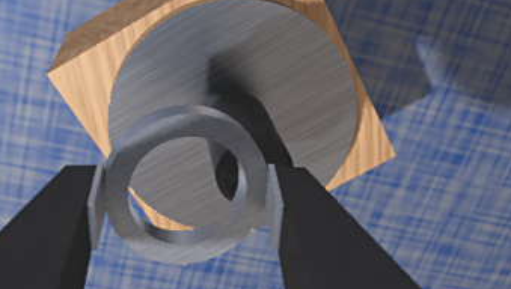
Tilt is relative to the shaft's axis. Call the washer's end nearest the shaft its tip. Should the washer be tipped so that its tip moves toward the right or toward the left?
Its tip should move toward the right.

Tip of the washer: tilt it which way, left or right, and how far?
6° to the right

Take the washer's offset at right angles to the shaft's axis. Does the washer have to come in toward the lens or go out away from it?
out

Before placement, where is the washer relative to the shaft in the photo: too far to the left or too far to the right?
It's too far to the left.

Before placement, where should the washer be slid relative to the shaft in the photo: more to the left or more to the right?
It should be slid more to the right.

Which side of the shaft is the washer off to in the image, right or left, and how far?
Left, 17.7 mm
